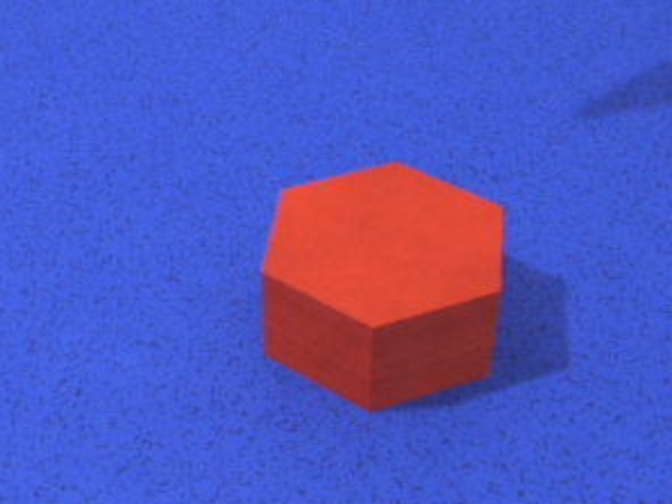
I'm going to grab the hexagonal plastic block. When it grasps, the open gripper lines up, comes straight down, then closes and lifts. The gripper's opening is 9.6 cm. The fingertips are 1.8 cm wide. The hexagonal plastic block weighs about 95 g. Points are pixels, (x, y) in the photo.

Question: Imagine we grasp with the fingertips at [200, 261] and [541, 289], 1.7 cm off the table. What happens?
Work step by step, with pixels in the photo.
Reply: Way in: clear.
The fingers overlap it by 1.4 cm from their tips.
Width at the pads: 6.2 cm
Once gripped, the pads press on it head-on.
Weight: about 95 g
Center of mass: [382, 280], 0.0 cm horizontally from the middle of where it's gripped
The pads can hold that.
Answer: It's held firmly, and lifts cleanly.
